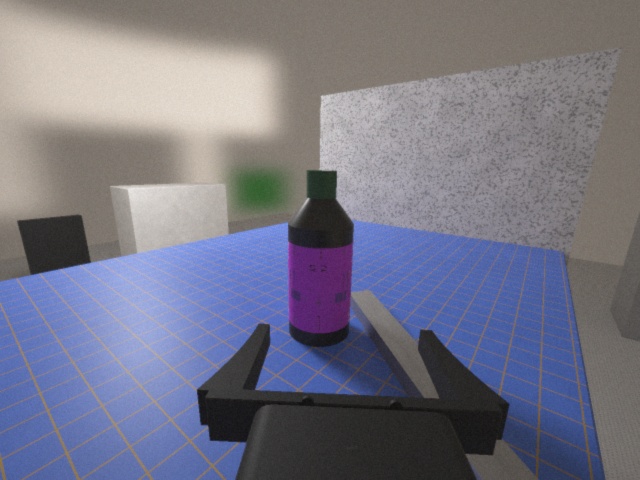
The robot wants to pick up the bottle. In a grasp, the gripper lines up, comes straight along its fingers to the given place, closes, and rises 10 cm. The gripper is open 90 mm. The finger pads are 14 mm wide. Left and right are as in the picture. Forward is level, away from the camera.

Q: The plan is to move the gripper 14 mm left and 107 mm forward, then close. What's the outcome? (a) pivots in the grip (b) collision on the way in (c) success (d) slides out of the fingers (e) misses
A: c

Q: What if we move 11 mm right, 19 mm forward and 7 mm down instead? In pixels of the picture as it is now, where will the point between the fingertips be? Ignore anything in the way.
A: (356, 329)

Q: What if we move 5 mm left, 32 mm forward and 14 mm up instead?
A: (333, 292)
